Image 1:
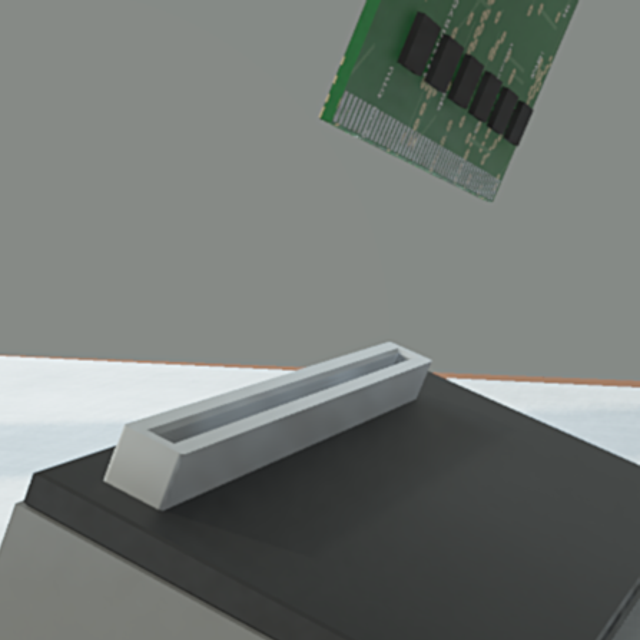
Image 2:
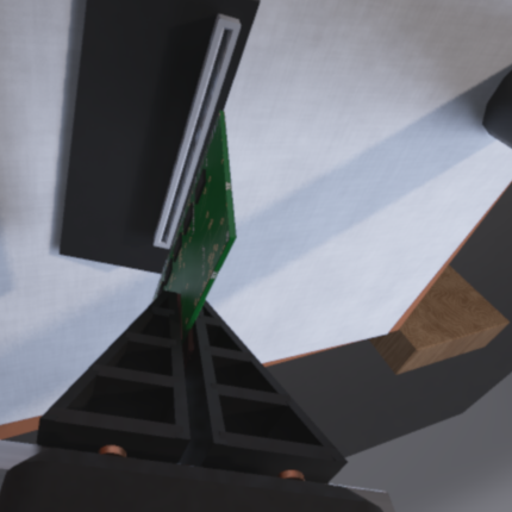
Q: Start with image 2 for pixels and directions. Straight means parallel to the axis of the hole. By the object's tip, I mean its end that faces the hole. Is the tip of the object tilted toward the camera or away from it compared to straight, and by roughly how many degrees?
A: Toward the camera, 6.5°
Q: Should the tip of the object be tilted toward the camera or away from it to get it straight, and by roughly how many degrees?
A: Away from the camera, 6.5°
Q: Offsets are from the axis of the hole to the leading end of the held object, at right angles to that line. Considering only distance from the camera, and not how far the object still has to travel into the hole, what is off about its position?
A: It is too far from the camera
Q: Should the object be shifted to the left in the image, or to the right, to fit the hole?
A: It should be shifted to the right.
